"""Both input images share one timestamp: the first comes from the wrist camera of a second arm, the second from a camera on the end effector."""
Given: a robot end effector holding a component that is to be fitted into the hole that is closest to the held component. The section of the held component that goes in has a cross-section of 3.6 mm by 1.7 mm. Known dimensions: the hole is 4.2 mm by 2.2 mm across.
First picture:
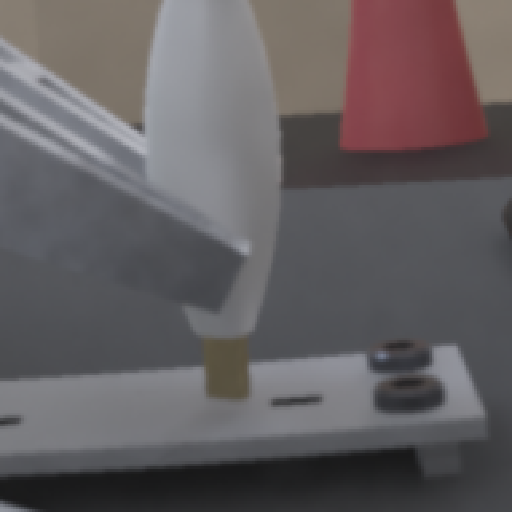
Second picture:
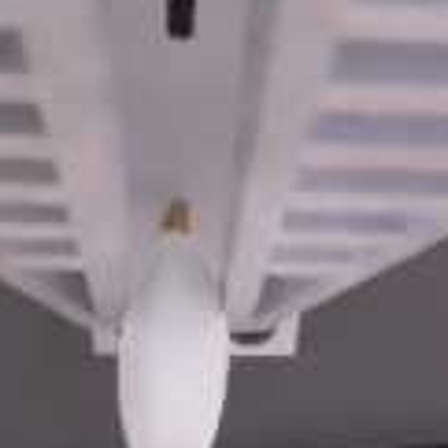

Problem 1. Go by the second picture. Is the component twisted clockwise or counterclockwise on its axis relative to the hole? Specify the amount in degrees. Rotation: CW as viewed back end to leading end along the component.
27.5° clockwise

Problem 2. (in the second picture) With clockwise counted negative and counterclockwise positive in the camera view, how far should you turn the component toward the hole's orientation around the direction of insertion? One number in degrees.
+27.5°

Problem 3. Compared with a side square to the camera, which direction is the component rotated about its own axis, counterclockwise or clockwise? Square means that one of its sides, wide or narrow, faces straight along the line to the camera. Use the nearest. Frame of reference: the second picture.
Clockwise

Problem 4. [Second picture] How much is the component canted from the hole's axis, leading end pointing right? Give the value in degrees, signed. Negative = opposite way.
1.6

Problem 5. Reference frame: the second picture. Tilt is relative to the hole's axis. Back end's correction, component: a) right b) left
a

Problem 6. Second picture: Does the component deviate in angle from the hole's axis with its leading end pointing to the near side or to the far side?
Near side

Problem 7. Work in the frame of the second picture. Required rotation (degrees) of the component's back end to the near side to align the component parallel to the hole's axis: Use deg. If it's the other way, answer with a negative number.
2.2

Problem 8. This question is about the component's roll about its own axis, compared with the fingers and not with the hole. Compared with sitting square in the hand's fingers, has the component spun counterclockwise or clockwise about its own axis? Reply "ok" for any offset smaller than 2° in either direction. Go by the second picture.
Clockwise

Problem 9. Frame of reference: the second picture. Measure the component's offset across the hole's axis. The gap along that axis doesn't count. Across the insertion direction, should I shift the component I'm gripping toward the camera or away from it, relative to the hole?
I should shift it away from the camera.
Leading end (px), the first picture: (228, 396)
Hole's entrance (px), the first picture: (296, 400)
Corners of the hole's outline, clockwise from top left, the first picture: (271, 399), (321, 395), (321, 402), (270, 406)
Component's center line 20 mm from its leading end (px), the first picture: (213, 157)
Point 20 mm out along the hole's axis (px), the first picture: (273, 162)
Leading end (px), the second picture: (175, 212)
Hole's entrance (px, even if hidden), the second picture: (176, 251)
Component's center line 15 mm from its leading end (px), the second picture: (173, 317)
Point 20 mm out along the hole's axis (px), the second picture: (179, 385)
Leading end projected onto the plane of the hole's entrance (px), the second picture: (175, 206)
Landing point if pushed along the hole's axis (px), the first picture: (229, 407)
